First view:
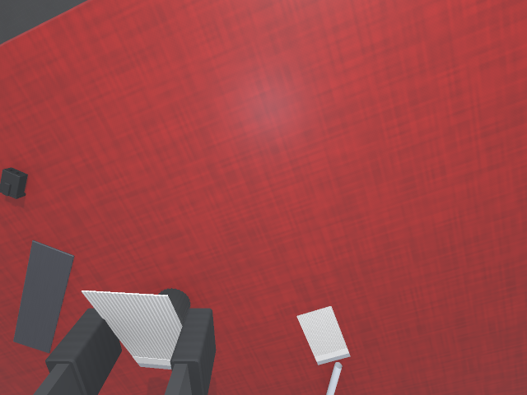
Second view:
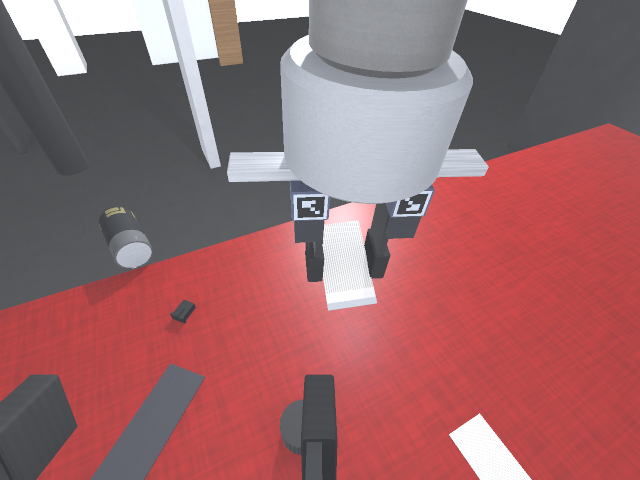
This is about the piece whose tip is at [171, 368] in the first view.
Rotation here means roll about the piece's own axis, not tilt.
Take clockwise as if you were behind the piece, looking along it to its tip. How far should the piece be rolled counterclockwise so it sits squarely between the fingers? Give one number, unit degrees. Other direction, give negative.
6
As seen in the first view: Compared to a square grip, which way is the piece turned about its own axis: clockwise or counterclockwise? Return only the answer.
clockwise
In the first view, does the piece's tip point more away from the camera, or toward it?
away
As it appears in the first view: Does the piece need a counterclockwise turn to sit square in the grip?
yes
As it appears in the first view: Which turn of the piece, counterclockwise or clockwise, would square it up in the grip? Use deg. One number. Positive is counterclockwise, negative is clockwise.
6
